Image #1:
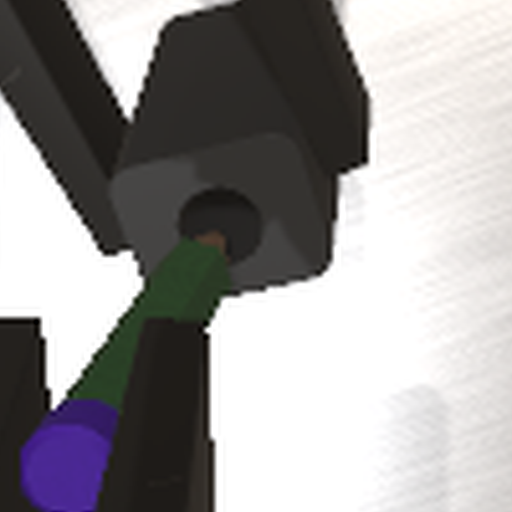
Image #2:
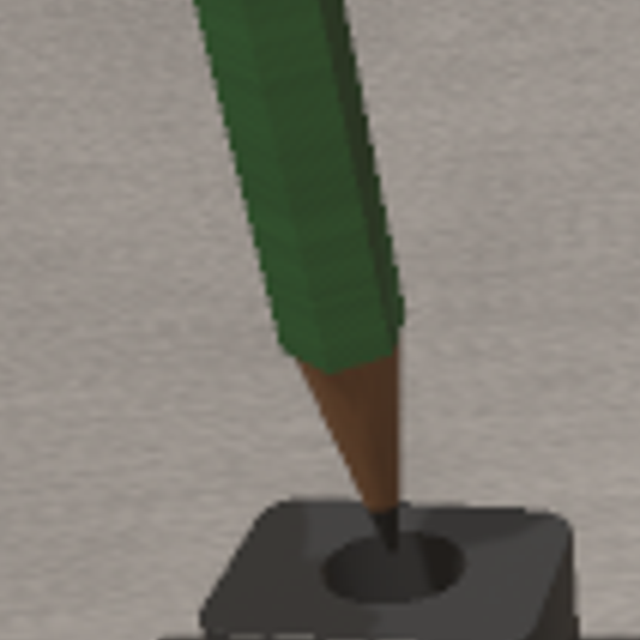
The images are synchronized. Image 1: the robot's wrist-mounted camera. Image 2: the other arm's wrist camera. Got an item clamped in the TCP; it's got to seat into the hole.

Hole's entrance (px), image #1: (220, 227)
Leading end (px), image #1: (220, 233)
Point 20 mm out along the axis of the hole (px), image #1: (206, 293)
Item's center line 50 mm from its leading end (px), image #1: (157, 333)
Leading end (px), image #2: (393, 549)
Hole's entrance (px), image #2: (394, 567)
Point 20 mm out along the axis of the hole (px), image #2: (368, 347)
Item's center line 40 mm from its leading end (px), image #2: (299, 134)
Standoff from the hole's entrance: 1.5 mm
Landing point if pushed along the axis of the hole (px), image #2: (394, 565)
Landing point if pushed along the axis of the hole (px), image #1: (221, 229)
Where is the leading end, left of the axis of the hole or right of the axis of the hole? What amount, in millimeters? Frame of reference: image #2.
Right, 0.1 mm
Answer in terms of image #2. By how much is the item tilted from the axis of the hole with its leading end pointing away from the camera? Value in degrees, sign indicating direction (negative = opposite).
+12
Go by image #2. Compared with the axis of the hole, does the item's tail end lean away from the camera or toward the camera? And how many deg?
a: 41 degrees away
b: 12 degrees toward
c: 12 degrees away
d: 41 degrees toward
b
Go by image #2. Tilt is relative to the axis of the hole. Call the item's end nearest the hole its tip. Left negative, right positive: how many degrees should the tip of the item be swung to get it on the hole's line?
-5°
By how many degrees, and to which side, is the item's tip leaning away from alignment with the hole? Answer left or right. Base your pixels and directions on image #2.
5 degrees, right
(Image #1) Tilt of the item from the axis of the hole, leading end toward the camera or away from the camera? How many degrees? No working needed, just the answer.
Away, 12 degrees
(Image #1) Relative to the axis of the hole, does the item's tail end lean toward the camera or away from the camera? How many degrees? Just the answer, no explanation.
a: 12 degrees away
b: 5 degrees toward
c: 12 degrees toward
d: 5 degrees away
c
